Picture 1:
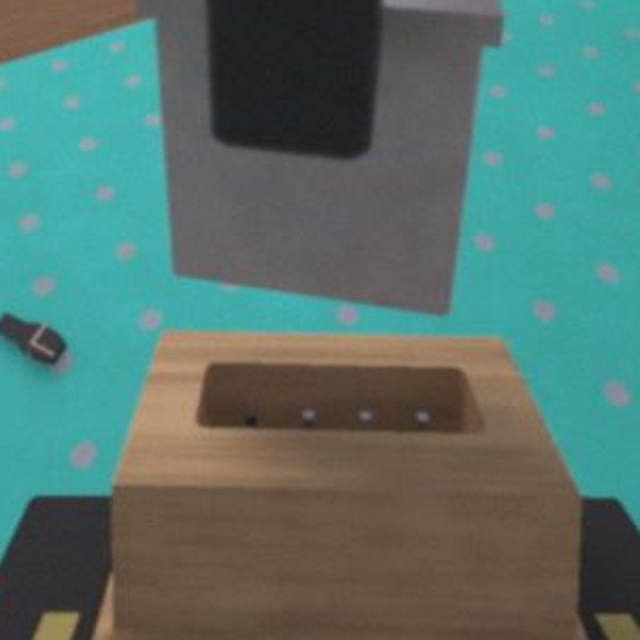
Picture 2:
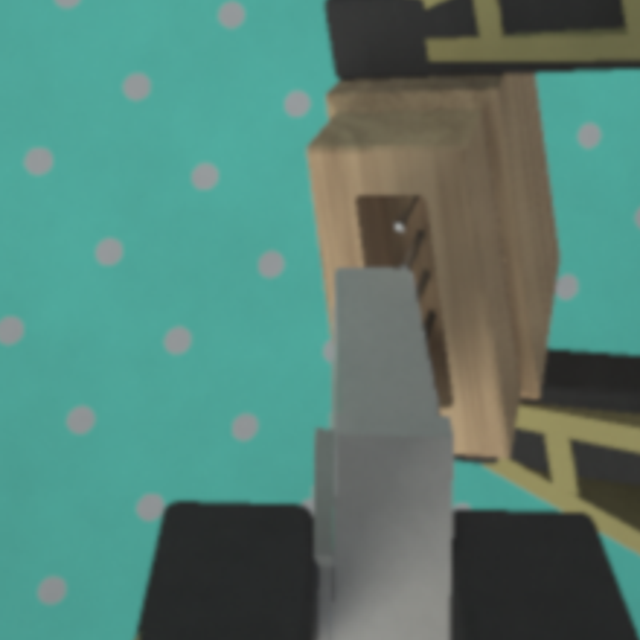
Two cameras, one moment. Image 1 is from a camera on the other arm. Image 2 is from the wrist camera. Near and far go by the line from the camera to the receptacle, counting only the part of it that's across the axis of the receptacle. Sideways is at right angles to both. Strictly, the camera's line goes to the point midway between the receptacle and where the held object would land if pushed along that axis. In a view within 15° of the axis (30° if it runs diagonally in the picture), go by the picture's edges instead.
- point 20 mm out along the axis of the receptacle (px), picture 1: [341, 128]
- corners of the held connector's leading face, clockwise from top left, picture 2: [334, 265], [412, 267], [406, 500], [328, 497]

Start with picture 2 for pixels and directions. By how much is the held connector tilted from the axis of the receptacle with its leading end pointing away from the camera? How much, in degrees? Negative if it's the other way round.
9
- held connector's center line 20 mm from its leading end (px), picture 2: [387, 570]

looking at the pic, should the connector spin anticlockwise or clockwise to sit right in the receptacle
anticlockwise

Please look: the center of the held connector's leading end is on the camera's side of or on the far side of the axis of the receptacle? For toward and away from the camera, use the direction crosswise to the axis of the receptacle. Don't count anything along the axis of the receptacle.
far side
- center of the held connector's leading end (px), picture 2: [370, 382]
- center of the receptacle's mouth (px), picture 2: [403, 300]
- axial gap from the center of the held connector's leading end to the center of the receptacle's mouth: 9.5 mm
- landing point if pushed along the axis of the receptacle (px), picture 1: [310, 386]
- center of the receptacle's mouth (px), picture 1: [337, 395]
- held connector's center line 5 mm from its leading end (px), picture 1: [313, 209]
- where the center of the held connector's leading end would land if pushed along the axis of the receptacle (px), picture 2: [397, 320]
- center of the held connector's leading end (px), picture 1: [312, 262]

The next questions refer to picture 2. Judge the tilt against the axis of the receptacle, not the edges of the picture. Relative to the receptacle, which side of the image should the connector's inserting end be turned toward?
Right

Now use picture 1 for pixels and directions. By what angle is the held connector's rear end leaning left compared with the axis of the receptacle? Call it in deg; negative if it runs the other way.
-1

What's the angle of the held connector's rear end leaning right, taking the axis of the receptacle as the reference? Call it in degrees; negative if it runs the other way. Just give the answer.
1
